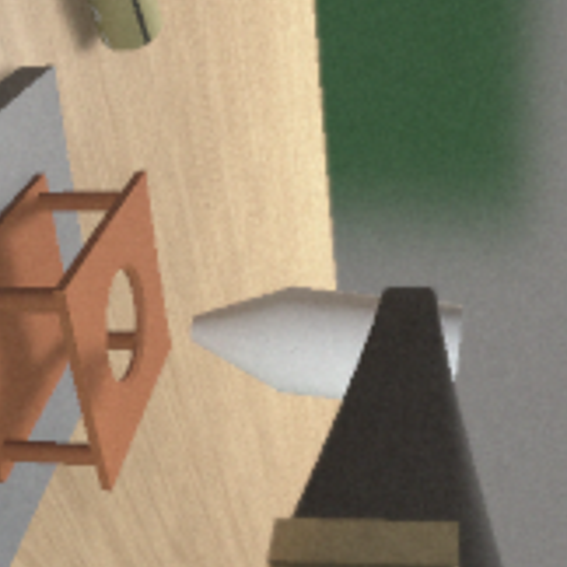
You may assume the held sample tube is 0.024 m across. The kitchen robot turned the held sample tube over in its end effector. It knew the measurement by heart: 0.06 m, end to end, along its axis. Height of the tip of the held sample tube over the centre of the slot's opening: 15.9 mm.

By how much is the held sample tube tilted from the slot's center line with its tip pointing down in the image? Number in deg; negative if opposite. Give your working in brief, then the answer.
Tip at (194, 328)
50 mm back along its center line: (413, 353)
If it were straight, that would be at (414, 332)
The difference has a component of 21.2 px down in the image
At about 4.52 px/mm, that's 21.2 / 4.52 = 4.7 mm
Its back end leans asin(4.7 / 50) = 5° that way, so its tip points up in the image
Answer: -5
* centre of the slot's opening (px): (127, 325)
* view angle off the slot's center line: 71 degrees
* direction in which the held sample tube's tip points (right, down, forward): [-0.99, -0.11, 0.01]
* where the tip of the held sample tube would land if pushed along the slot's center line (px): (128, 327)
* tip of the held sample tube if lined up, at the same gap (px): (193, 326)
